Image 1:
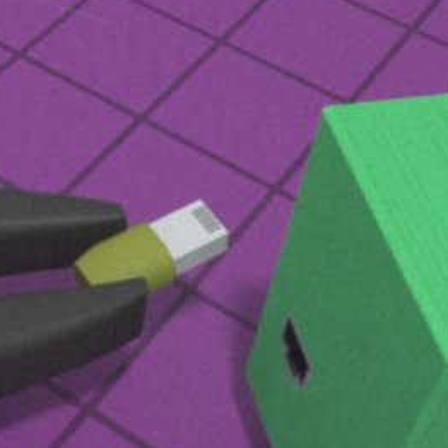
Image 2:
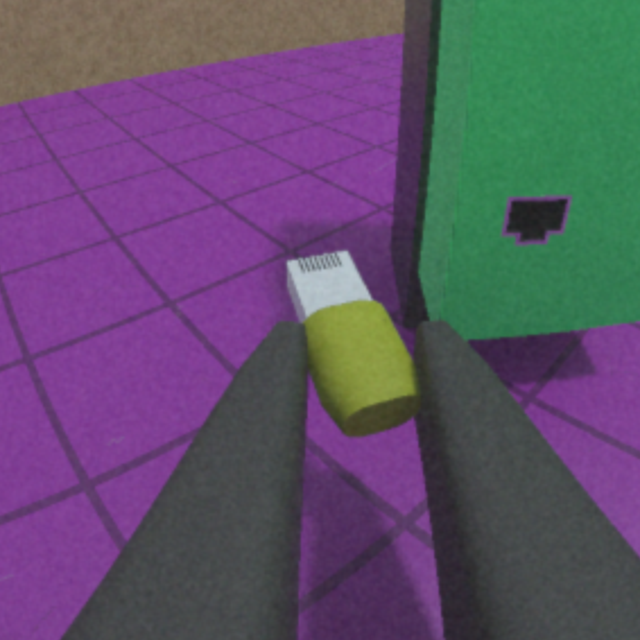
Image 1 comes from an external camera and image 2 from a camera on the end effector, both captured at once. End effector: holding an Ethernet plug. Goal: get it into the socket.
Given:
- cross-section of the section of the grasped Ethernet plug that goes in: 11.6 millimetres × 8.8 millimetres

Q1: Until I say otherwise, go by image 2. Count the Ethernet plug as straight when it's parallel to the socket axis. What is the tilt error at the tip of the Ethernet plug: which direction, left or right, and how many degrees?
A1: Left, 14°

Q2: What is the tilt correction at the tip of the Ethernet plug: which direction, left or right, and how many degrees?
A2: Right, 14°

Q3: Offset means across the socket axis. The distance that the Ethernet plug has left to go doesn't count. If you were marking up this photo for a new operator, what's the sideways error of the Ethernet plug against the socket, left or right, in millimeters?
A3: Left, 44 mm

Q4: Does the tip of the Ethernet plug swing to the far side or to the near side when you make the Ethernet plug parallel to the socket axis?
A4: Far side
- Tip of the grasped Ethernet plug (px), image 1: (214, 224)
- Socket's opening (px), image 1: (295, 351)
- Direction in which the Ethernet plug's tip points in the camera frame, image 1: [0.87, -0.42, 0.26]
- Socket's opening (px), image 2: (537, 216)
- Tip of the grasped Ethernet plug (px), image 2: (316, 268)
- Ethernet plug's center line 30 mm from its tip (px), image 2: (372, 394)
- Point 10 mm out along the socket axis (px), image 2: (555, 242)
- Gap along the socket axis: 3 mm
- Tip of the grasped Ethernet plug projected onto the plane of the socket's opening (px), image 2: (317, 258)
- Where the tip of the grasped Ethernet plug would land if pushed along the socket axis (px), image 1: (228, 222)

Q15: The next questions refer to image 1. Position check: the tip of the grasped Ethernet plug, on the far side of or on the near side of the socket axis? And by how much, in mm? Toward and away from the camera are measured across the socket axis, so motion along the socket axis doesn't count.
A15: Far side, 33 mm

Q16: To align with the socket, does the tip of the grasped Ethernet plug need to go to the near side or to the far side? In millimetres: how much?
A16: Near side, 33 mm

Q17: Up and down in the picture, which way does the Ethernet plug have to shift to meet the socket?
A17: Down
